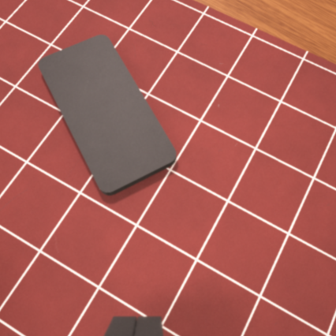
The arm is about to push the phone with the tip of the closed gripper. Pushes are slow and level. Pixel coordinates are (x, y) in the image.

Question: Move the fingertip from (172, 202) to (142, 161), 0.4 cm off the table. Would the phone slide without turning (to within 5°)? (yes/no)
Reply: yes
